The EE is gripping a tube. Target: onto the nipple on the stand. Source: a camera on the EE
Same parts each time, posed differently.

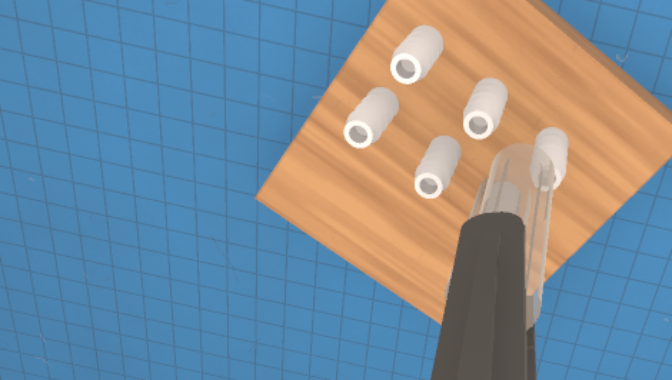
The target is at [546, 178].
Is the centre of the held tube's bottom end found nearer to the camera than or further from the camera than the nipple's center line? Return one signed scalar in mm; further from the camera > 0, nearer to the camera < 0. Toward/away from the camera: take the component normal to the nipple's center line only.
-2
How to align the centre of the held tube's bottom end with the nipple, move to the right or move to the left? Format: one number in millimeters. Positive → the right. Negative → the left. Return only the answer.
6
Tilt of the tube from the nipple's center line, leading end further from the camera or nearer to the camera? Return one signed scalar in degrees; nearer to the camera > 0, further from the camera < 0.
3
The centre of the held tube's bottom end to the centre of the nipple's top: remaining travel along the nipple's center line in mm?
3 mm

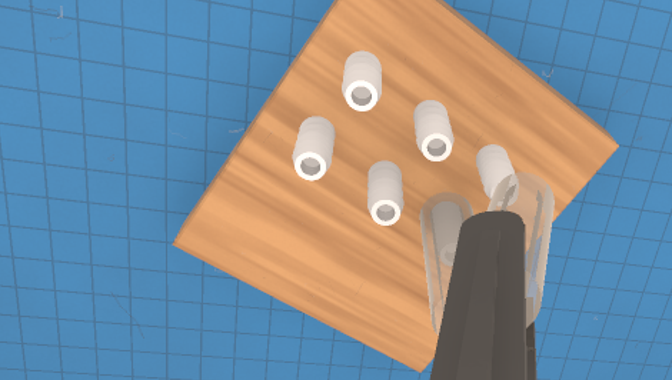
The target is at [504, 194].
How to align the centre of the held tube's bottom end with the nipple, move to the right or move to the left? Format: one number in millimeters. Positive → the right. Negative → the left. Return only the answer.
-4
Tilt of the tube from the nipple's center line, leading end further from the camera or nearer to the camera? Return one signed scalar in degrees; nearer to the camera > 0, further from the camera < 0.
-10
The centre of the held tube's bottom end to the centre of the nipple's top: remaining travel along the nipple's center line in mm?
5 mm

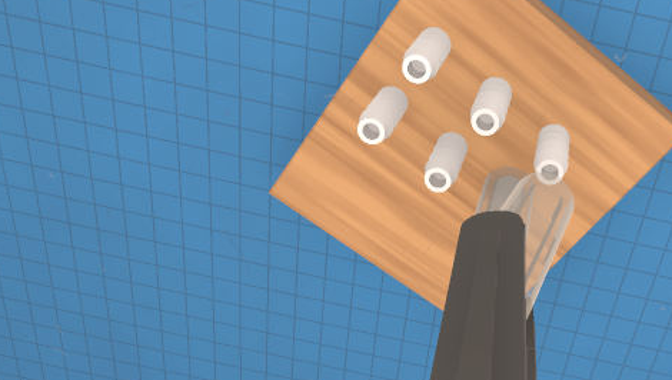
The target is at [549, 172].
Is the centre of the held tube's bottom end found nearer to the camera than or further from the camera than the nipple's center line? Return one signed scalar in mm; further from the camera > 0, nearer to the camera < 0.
2
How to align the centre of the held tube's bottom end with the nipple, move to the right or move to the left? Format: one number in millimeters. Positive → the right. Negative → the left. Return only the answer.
1
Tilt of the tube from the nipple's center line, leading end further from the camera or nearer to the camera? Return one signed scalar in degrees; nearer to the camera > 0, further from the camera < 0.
-6
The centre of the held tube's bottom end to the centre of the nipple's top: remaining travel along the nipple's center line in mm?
13 mm

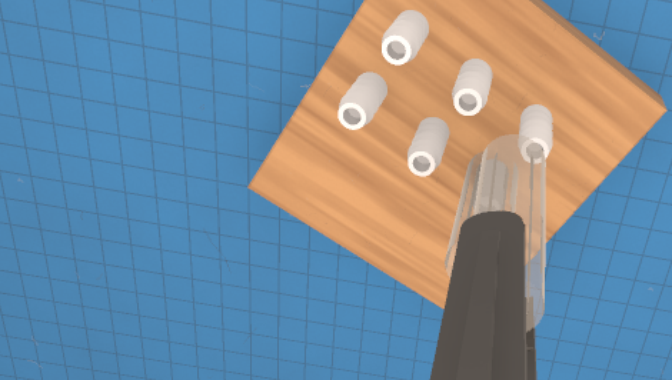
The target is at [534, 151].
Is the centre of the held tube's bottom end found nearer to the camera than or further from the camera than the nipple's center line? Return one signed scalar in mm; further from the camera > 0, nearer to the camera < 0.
-2
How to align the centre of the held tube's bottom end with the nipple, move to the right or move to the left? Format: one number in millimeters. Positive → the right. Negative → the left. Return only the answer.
5
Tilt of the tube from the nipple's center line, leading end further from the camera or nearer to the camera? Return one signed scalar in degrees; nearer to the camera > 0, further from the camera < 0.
6
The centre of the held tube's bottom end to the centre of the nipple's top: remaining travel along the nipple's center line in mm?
13 mm

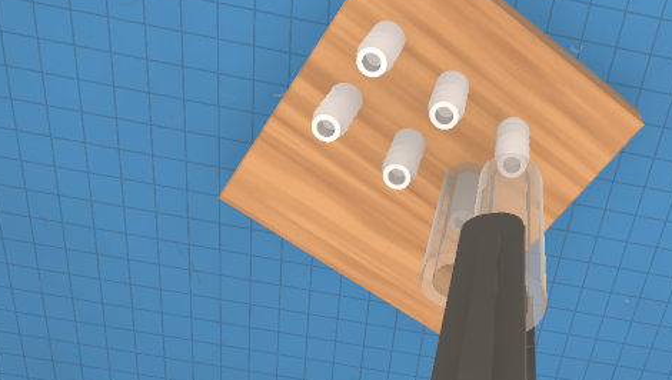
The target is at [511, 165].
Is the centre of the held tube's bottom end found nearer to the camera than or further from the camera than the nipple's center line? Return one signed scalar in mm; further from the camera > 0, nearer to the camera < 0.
0
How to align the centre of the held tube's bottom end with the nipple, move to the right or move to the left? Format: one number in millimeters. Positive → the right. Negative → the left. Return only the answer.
0
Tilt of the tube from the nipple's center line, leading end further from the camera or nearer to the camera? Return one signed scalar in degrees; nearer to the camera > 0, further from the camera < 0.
0
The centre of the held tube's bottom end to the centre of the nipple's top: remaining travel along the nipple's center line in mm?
9 mm

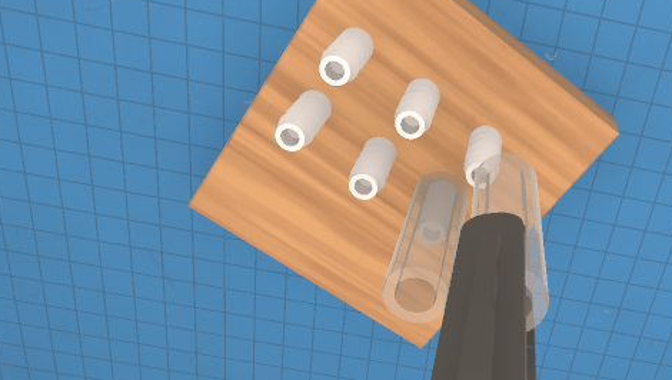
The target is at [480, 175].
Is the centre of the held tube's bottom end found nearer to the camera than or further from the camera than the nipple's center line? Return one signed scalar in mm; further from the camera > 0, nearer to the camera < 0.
-1
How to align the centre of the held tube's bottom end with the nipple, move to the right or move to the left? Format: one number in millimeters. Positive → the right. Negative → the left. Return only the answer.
-6
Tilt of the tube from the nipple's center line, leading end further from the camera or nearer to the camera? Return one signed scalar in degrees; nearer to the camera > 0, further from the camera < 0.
0
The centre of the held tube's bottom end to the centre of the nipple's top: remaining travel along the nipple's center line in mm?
5 mm

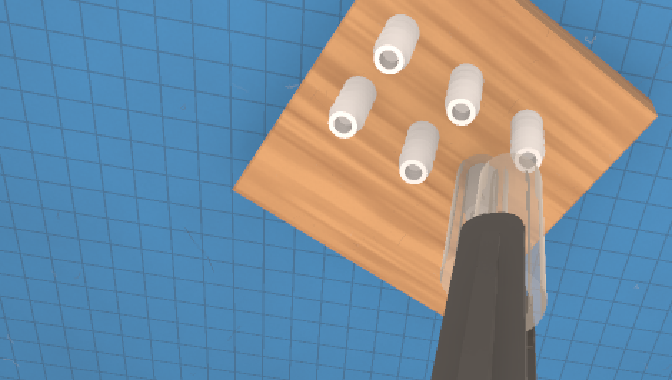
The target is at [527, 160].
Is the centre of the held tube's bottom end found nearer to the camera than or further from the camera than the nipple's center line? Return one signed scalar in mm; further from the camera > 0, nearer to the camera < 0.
0
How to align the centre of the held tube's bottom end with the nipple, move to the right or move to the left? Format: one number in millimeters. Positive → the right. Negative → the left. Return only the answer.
4
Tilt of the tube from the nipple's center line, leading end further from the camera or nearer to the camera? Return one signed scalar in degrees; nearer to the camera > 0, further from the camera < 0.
-3
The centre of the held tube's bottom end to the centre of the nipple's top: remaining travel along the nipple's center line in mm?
11 mm

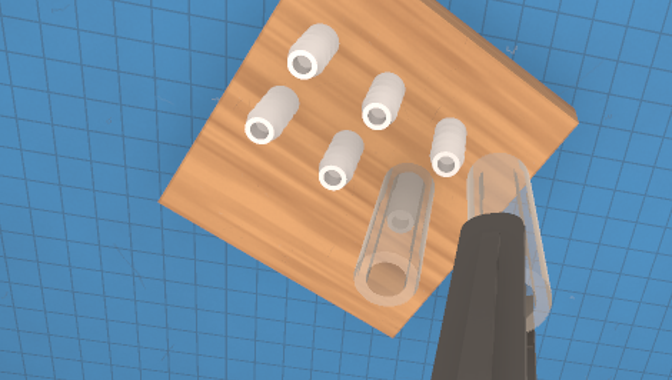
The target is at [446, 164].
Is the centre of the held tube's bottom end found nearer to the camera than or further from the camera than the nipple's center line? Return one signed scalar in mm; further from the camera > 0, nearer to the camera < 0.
-2
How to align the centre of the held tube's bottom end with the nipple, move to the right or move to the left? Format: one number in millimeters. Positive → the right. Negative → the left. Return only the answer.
-13
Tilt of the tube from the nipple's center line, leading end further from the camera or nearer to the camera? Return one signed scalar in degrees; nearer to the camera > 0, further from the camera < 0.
0
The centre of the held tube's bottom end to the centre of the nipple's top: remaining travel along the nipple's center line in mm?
12 mm
